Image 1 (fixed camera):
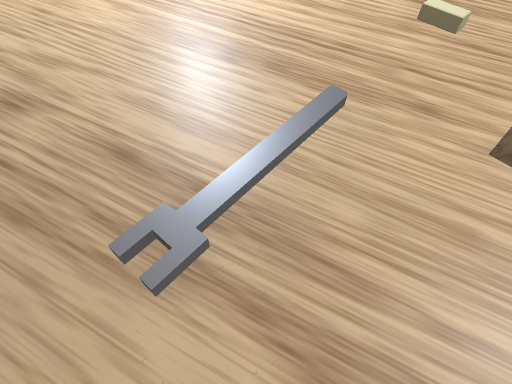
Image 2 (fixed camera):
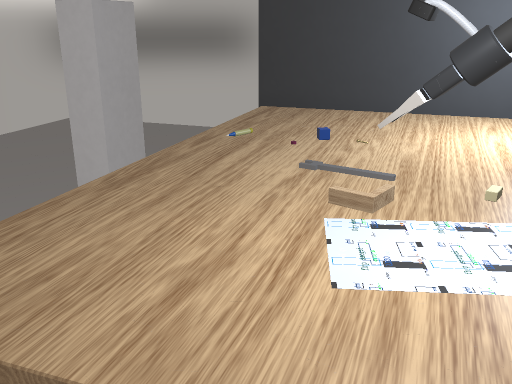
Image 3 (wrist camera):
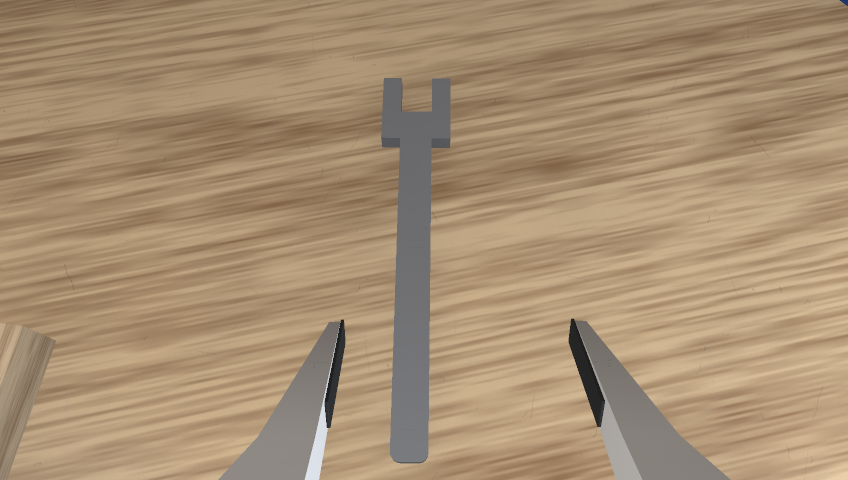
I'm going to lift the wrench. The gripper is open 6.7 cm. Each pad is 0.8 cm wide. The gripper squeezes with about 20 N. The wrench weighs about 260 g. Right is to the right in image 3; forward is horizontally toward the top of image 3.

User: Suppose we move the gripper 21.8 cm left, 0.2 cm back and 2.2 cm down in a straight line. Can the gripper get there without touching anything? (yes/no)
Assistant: yes
